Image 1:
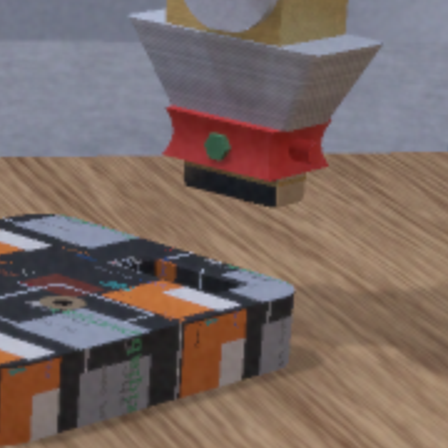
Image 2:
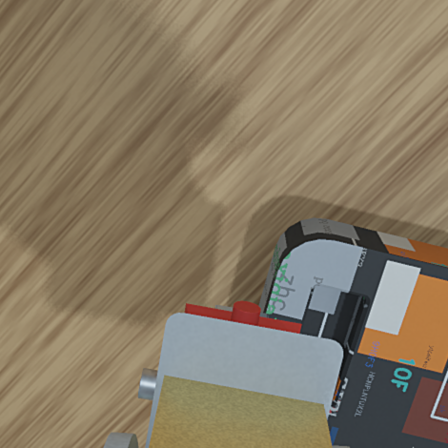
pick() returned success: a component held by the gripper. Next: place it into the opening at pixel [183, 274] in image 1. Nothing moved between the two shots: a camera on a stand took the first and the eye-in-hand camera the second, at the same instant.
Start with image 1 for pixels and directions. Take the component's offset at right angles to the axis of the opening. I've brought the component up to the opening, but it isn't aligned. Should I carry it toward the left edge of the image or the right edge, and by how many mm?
The left edge, 11.2 mm

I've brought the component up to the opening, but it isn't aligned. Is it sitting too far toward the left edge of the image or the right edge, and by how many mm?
The right edge, 11.2 mm

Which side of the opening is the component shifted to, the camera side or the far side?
The far side, 16.4 mm.
